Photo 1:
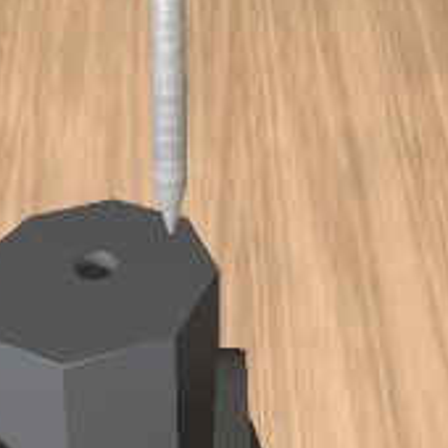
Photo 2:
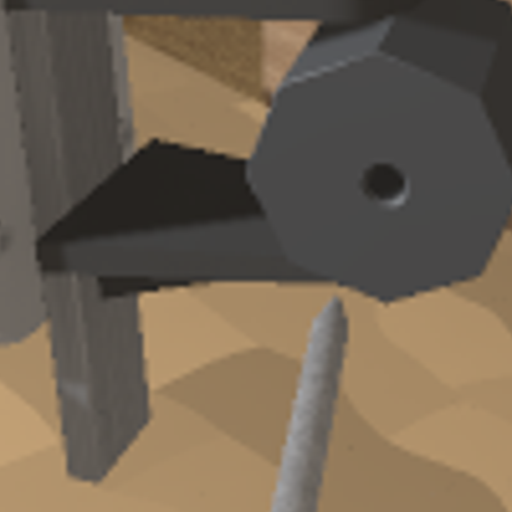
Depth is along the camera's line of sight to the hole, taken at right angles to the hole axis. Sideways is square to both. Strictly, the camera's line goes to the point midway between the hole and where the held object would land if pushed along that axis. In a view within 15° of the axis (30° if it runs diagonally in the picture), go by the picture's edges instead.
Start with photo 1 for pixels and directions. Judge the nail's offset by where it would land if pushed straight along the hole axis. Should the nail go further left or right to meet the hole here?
left
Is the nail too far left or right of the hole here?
right
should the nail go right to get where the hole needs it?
no
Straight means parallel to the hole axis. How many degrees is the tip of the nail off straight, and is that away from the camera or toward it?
7°, toward the camera
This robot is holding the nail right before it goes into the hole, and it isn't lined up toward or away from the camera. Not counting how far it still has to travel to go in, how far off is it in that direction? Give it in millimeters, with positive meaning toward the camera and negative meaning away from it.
+6.2 mm
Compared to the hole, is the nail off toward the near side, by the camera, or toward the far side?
Toward the near side, 6.2 mm.
